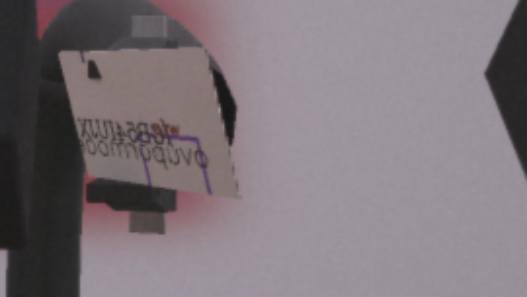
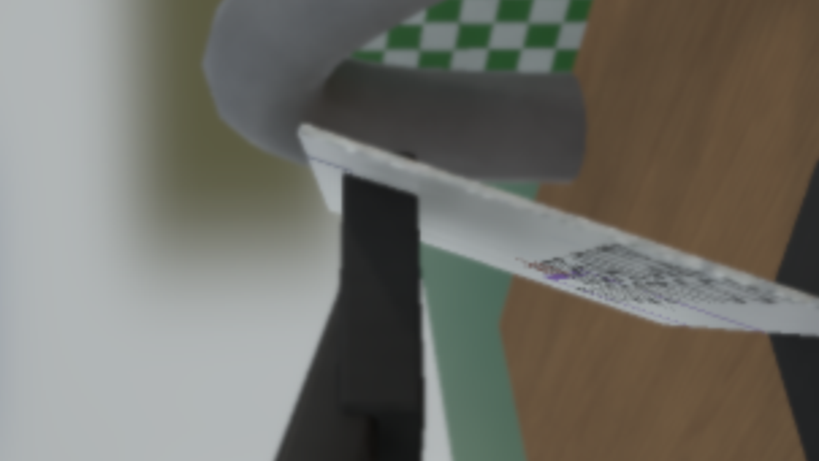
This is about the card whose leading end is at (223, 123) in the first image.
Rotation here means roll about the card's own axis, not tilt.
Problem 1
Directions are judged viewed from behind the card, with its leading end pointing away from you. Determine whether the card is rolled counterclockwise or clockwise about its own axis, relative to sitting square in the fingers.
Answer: clockwise
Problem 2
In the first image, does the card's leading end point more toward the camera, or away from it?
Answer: toward
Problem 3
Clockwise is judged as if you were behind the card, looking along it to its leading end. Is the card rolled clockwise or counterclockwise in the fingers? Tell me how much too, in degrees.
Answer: clockwise, 18°
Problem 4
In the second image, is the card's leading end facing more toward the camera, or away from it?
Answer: away
